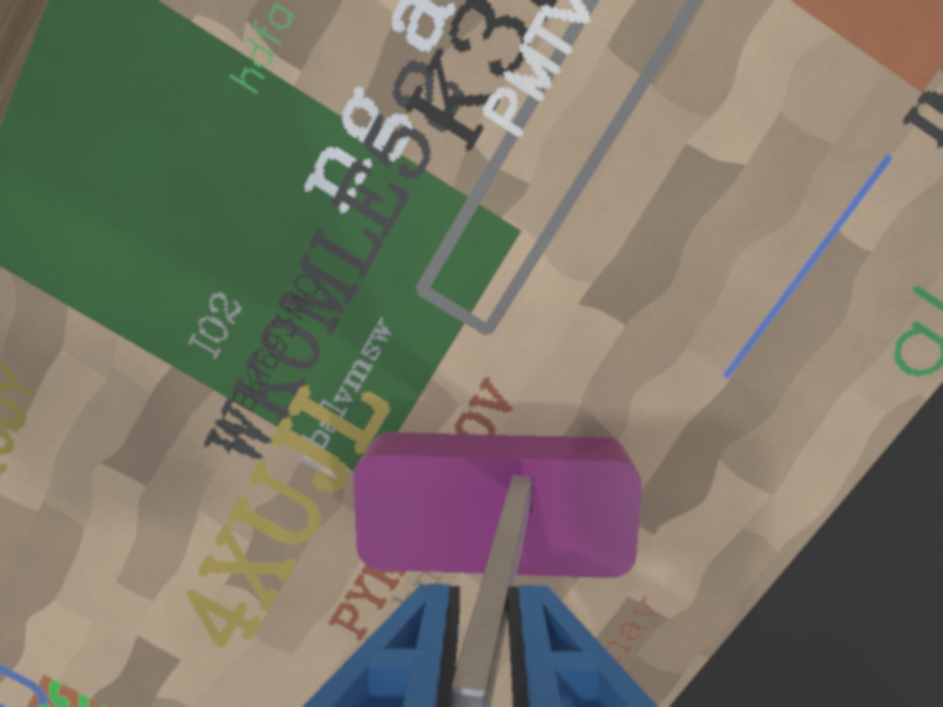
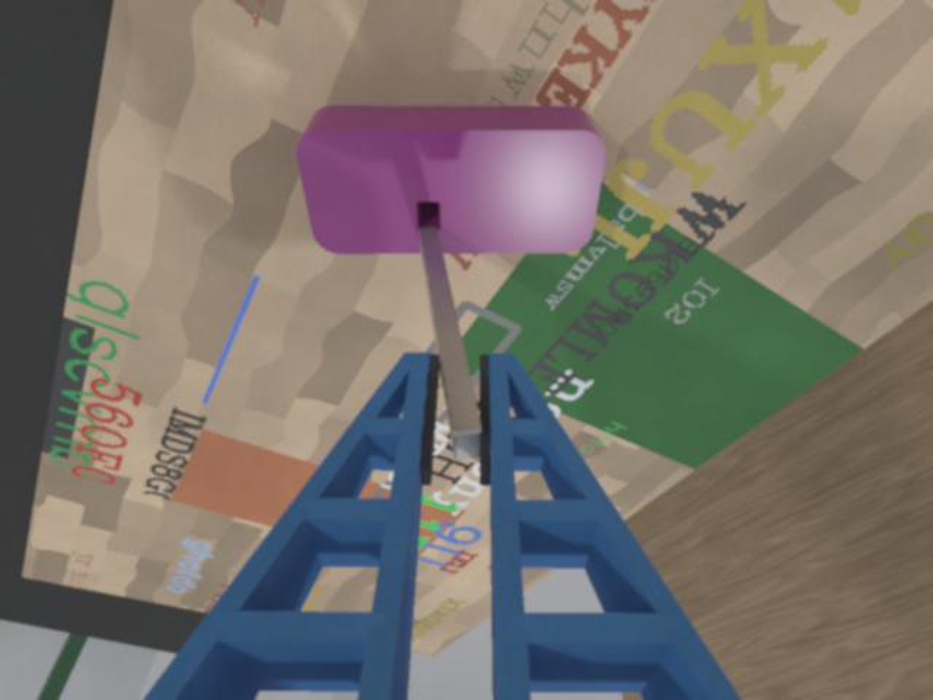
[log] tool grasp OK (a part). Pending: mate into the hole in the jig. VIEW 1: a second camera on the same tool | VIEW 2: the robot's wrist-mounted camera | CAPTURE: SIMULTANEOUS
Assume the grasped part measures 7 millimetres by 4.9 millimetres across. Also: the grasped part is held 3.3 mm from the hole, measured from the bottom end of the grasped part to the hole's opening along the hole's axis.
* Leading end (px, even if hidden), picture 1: [521, 487]
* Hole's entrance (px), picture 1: [520, 499]
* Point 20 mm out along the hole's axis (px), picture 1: [522, 539]
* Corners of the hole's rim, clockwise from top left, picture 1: [509, 484], [532, 485], [531, 513], [509, 512]
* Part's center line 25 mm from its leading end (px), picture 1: [509, 538]
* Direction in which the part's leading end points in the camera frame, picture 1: [0.17, -0.21, 0.96]
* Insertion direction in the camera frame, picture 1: [0.04, -0.21, 0.98]
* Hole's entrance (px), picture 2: [428, 216]
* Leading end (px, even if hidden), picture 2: [428, 238]
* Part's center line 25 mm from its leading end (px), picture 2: [439, 293]
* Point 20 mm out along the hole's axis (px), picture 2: [426, 257]
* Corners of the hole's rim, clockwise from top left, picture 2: [416, 202], [439, 202], [440, 230], [418, 230]
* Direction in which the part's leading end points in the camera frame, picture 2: [-0.16, -0.66, 0.74]
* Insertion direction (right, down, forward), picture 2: [-0.03, -0.67, 0.74]
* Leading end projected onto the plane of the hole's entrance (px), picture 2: [429, 232]
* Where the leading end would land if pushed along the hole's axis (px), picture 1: [521, 482]

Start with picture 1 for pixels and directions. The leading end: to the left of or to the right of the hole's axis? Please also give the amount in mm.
Right, 0.5 mm

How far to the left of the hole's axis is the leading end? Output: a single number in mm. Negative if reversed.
-0.5

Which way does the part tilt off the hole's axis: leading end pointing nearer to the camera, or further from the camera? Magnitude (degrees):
Further, 1°

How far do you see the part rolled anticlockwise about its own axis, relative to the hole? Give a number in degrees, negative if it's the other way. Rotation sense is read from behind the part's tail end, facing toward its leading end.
0

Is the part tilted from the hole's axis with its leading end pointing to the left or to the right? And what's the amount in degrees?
Right, 7°

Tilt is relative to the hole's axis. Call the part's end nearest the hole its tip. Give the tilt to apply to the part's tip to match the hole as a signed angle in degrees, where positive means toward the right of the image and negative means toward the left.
-7°

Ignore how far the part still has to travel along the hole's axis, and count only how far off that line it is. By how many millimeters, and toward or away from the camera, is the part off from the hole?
4.7 mm toward the camera.
